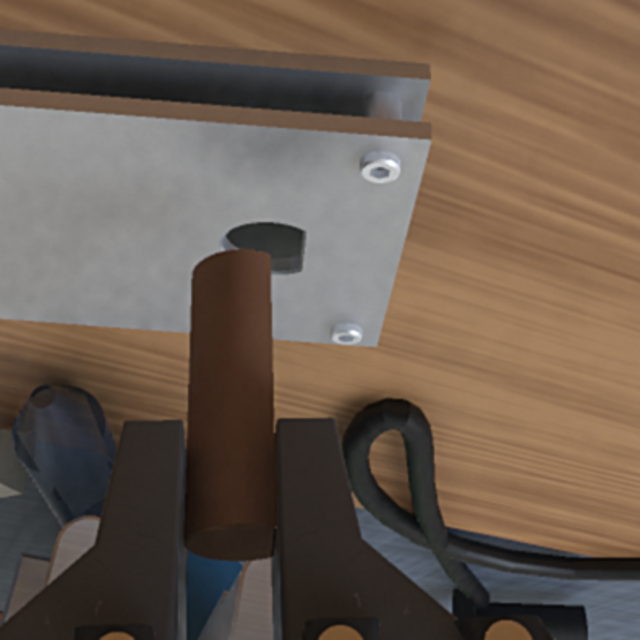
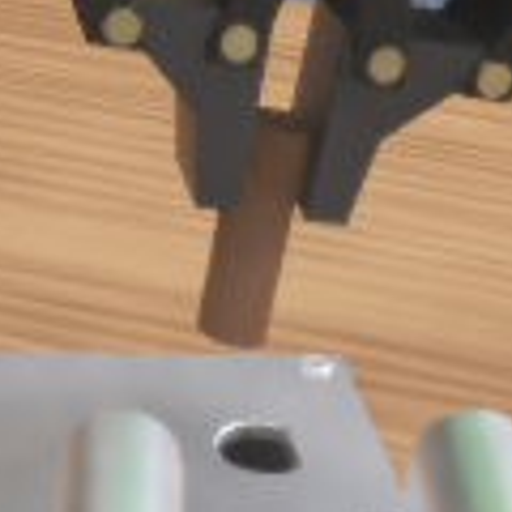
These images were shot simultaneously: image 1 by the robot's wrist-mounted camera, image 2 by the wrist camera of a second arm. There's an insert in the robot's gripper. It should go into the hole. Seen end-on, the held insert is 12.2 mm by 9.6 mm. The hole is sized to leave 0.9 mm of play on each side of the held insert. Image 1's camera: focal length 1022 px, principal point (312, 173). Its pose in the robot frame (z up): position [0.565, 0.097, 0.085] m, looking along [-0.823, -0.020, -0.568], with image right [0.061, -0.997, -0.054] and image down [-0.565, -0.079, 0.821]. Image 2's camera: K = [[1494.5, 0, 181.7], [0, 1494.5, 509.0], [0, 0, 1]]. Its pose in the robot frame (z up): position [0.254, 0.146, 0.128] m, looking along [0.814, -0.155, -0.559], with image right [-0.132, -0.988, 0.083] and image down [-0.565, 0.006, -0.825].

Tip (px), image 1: (241, 274)
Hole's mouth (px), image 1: (271, 249)
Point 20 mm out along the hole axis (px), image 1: (259, 382)
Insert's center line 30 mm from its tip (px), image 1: (241, 517)
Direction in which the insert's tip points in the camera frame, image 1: [-0.04, -0.80, 0.60]
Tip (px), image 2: (235, 331)
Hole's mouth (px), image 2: (263, 446)
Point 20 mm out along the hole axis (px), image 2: (279, 326)
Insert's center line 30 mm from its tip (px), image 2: (275, 140)
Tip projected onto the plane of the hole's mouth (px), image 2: (227, 399)
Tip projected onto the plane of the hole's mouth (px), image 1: (249, 194)
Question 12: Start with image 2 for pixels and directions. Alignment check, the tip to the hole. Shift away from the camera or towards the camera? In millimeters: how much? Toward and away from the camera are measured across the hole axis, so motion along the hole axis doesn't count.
Towards, 12.8 mm
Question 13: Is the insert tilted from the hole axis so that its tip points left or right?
Left
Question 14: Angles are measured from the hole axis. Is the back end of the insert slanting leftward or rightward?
It slants rightward.
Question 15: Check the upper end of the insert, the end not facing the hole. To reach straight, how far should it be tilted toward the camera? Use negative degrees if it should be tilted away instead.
3°
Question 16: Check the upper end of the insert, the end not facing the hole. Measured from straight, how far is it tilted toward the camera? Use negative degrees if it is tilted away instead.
-3°
